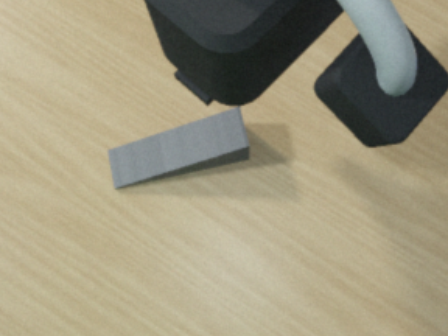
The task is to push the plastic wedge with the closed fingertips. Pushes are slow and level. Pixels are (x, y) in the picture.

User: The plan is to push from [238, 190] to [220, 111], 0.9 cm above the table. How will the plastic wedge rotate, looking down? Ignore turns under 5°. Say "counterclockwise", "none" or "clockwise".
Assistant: counterclockwise

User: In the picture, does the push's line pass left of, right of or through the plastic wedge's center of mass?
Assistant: Right of it

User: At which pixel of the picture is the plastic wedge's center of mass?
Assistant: [195, 147]

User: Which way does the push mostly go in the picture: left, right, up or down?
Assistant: up
